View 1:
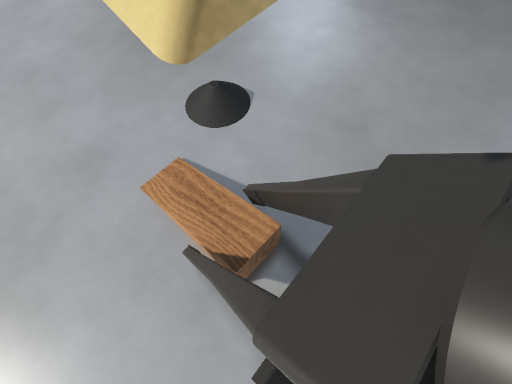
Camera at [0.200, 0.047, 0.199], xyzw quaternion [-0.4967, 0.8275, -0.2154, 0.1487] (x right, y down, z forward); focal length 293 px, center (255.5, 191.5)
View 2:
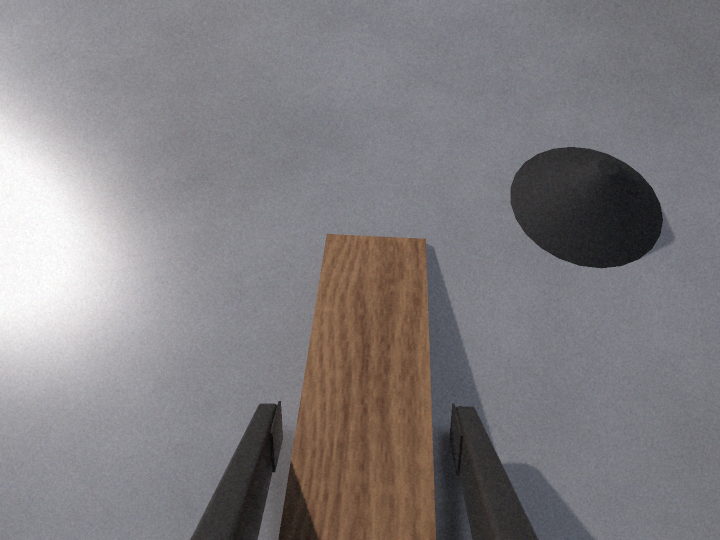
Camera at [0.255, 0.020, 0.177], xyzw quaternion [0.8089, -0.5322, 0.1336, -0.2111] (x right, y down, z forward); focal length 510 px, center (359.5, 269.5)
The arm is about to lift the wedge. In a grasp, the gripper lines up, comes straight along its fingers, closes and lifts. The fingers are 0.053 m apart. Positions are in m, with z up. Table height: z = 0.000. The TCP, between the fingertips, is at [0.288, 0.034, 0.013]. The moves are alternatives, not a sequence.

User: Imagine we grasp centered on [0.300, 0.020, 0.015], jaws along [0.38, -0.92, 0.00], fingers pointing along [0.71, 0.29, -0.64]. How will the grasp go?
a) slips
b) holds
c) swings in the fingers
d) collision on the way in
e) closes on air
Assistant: d

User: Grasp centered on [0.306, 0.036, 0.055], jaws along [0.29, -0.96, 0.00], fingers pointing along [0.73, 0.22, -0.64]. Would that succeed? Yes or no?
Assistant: No

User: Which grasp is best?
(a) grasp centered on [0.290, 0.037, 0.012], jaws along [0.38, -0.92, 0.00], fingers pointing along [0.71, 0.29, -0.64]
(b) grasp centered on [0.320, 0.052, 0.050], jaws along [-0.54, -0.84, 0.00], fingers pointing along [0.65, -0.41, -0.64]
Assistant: (a)
